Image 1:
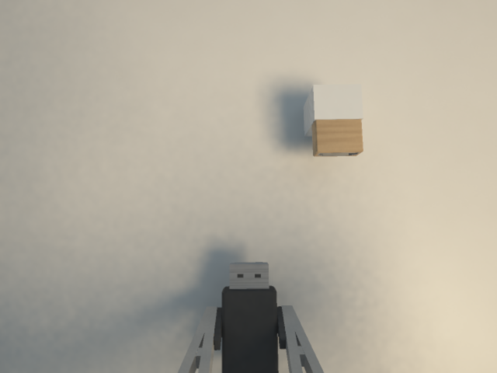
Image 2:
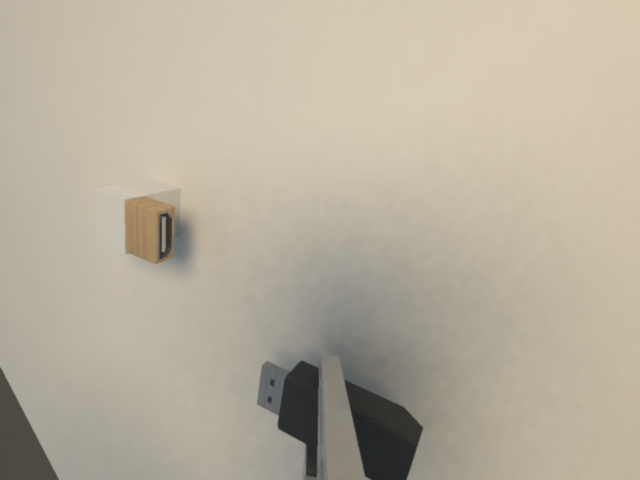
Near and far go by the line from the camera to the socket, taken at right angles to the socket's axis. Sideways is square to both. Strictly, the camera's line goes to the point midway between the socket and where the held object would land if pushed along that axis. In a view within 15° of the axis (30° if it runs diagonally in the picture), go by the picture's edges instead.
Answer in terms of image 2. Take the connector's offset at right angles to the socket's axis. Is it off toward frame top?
No

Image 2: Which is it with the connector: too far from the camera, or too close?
Too far from the camera, 20.8 mm.

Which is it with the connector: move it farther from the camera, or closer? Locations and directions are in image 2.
Move it closer to the camera, 20.8 mm.

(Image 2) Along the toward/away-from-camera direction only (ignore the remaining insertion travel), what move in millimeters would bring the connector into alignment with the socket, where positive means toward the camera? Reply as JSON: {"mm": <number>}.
{"mm": 20.8}
